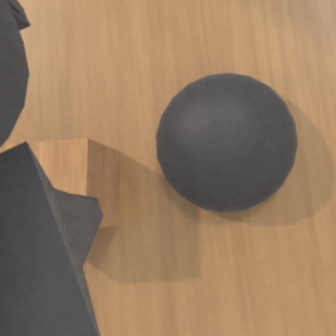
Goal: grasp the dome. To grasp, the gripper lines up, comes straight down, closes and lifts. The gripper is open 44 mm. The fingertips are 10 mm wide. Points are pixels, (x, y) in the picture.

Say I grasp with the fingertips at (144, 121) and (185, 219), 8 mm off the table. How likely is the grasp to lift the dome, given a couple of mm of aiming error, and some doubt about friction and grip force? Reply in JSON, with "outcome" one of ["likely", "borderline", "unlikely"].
{"outcome": "unlikely"}
